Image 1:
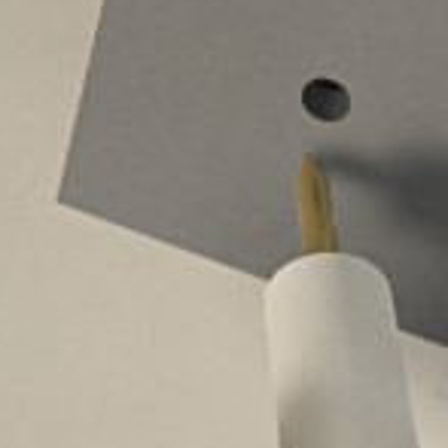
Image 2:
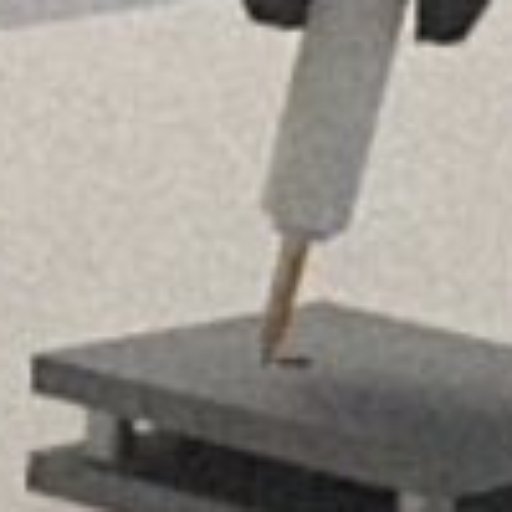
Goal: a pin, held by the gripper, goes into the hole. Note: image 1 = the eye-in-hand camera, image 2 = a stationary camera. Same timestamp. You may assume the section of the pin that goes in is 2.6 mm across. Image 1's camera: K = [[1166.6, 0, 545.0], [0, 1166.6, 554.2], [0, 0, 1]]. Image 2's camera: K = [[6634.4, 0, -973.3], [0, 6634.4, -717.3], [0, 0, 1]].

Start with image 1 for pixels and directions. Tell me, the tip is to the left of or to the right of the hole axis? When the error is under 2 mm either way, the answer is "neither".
neither

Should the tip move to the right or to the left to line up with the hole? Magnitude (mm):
1 mm right

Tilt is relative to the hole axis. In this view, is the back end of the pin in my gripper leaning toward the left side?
No

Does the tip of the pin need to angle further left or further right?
Further right

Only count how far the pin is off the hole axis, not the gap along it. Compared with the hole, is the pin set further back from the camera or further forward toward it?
Further back

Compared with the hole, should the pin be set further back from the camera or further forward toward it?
Further forward
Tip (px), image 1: (307, 154)
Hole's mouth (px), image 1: (326, 100)
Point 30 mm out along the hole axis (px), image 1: (270, 402)
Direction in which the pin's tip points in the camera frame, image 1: [-0.20, -0.84, 0.51]
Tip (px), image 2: (263, 367)
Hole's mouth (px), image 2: (294, 361)
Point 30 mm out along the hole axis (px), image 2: (310, 55)
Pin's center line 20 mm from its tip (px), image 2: (314, 172)
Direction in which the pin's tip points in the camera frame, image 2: [-0.21, 0.96, 0.18]
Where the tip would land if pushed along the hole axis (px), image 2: (263, 369)
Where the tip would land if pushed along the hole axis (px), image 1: (308, 153)

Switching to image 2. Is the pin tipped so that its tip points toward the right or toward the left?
Its tip points toward the left.

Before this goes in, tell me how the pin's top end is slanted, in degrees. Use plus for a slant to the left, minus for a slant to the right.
-11.2°
